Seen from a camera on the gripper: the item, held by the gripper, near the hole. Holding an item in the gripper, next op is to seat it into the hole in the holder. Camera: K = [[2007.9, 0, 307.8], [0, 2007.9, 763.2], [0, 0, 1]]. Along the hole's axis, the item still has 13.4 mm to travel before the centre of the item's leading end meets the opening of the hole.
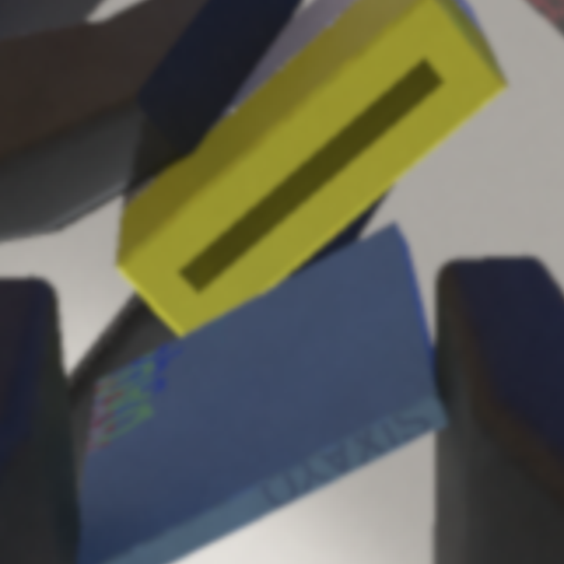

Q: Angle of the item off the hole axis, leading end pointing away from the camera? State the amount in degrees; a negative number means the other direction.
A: 1
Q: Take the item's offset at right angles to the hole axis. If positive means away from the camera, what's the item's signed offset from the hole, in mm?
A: +5 mm
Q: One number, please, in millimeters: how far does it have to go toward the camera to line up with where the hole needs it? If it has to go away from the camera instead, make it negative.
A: +5 mm
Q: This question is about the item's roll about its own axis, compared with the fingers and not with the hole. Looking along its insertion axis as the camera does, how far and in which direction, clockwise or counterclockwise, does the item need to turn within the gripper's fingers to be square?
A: It needs to turn 27° clockwise in the fingers.
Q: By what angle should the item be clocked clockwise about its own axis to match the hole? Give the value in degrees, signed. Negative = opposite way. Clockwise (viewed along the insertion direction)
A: -12
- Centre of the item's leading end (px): [251, 314]
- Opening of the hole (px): [308, 179]
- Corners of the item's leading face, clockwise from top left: [97, 380], [395, 219], [409, 245], [113, 404]
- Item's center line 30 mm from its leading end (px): [255, 490]
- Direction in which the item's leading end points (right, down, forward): [-0.03, -0.53, 0.85]
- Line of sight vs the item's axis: 19°
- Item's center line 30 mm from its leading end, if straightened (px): [260, 498]
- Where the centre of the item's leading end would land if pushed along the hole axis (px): [247, 251]
